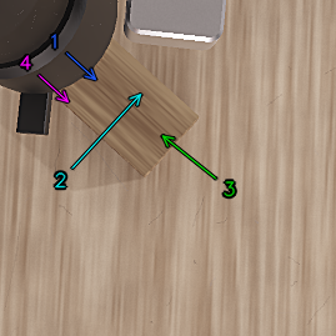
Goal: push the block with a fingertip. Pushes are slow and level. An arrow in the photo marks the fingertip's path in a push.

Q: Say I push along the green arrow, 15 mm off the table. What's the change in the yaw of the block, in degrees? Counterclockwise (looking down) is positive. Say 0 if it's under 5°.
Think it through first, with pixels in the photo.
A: The push goes from [215, 178] to [163, 136].
In the photo, it goes mostly left.
The center of mass is at [128, 108].
The push's line passes through the center of mass.
Pushing left, through the center of mass, slides it with almost no turn.
Answer: 0
